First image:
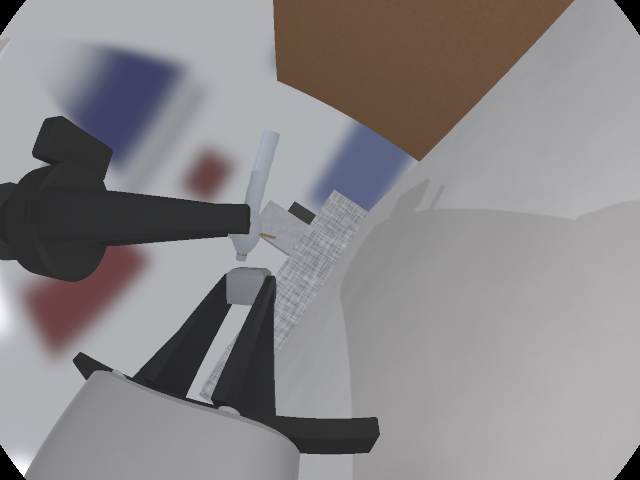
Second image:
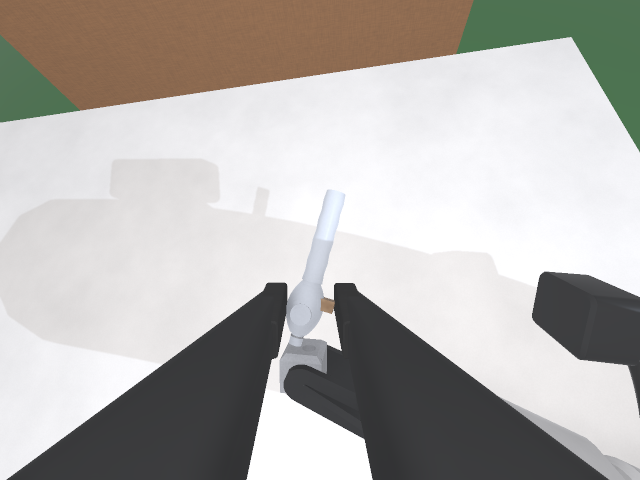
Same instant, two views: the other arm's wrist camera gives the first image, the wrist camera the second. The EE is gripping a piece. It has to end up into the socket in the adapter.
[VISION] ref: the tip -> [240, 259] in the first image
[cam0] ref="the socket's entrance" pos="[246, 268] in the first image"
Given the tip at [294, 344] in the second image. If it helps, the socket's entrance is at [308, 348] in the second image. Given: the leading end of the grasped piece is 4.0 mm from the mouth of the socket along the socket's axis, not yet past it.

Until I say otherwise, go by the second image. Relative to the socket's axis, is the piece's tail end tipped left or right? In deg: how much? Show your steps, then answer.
Tip at [294, 344]
50 mm back along its center line: [326, 228]
If it were straight, that would be at [294, 225]
The difference has a component of 32.5 px right
At about 2.45 px/mm, that's 32.5 / 2.45 = 13.3 mm
Its tail end leans asin(13.3 / 50) = 15° that way, so its tip points left
=> Right, 15°
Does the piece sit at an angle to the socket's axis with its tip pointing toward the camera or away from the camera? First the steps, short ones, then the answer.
If it were straight, the piece would be seen about 62° from end-on
It's seen about 74° from end-on
Its tail end leans 74 - 62 = 12° away from the camera, so its tip points toward the camera
=> Toward
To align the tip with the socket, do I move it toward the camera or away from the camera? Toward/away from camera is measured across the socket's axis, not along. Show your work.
The second image: tip at [294, 344], socket at [308, 348]
The first image: tip at [240, 259], socket at [246, 268]
Let g be the gap along the axis, d the offset away from the second image's camera, and s the offset to the right in the second image
s ≈ -6.0 mm
In the second image it looks 1.6 mm out along the axis: 0.88 g + 0.48 d + 0.01 s = 1.6
In the first image it looks -3.0 mm across the axis (right is positive): 0.99 d - 0.12 s = -3.0
Solving: g = 3.9 mm, d = -3.8 mm
=> Away
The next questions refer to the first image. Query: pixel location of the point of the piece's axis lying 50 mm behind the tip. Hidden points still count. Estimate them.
[262, 163]
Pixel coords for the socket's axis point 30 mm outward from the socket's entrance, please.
[248, 208]
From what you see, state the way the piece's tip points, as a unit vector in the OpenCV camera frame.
[-0.27, 0.95, 0.18]
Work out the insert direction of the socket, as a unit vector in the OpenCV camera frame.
[-0.03, 1.00, -0.04]
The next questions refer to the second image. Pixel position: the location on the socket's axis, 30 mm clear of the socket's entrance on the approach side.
[309, 281]
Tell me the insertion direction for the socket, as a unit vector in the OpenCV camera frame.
[-0.01, 0.99, 0.16]
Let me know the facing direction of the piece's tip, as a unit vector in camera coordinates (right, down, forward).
[-0.26, 0.96, -0.05]
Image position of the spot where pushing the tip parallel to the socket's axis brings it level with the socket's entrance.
[294, 352]
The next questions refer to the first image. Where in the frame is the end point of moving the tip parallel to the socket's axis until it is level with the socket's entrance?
[240, 267]
